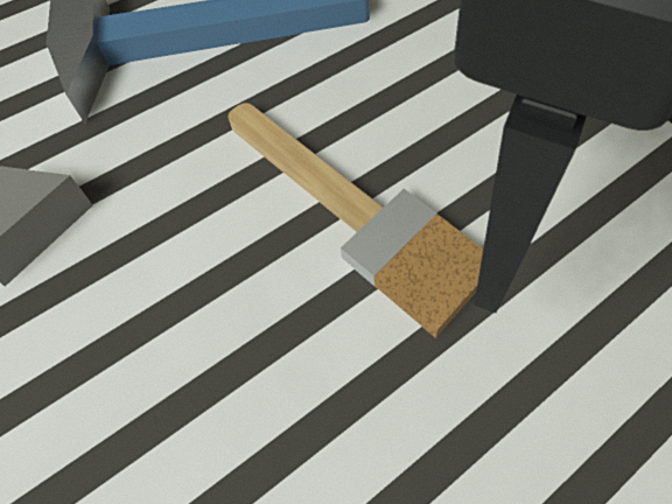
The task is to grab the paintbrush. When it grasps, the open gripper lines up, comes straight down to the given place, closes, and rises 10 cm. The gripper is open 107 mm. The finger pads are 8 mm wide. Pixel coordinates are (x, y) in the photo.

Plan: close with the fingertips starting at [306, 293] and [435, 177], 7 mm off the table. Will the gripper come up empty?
No.
